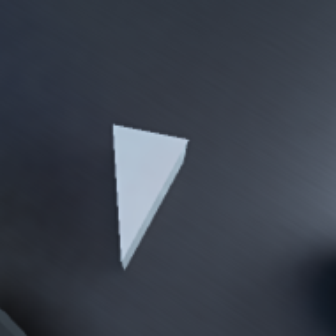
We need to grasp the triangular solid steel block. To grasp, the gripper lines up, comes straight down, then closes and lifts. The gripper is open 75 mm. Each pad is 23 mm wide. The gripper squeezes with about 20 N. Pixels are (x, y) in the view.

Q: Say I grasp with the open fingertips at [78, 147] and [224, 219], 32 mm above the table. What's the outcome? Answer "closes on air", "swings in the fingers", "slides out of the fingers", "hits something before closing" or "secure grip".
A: secure grip
